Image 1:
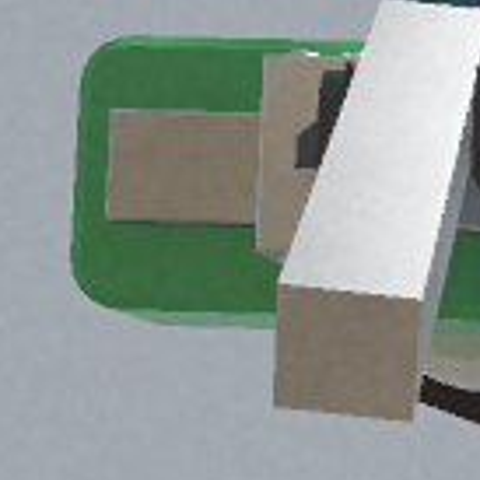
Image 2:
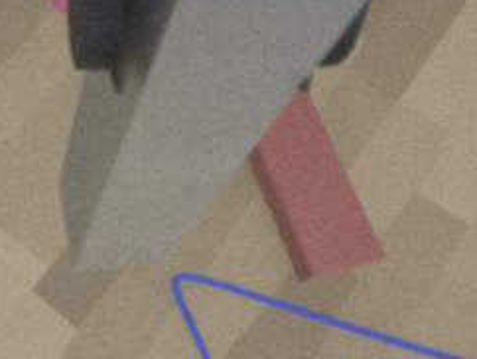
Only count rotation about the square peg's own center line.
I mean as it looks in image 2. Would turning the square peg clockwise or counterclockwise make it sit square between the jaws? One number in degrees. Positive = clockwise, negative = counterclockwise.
5
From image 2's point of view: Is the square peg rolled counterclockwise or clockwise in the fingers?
counterclockwise
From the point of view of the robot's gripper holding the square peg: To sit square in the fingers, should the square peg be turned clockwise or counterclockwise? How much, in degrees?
clockwise, 5°
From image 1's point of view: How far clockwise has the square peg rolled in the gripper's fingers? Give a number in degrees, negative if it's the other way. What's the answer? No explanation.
5
